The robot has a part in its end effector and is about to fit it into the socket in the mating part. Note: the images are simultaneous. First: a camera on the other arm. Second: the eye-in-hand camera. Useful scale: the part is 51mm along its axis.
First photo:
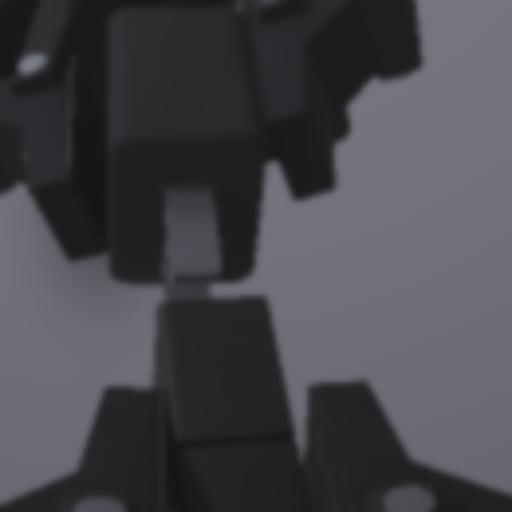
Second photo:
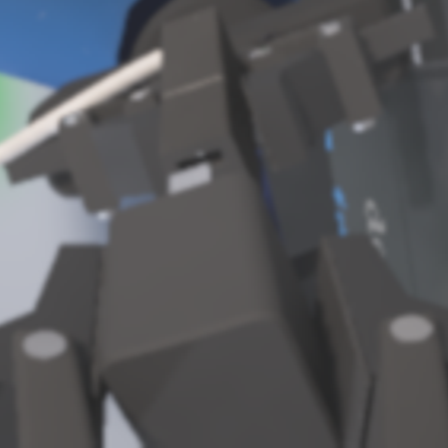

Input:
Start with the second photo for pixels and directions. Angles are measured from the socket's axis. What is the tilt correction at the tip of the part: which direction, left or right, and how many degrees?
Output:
Right, 2°
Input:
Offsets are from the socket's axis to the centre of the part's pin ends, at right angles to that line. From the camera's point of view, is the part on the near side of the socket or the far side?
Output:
The near side.
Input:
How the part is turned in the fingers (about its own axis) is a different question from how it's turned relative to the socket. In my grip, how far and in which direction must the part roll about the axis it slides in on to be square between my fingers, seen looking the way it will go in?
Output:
21° clockwise
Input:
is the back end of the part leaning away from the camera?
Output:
no
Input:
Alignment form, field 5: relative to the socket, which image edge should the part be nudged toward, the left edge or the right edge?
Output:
Right edge
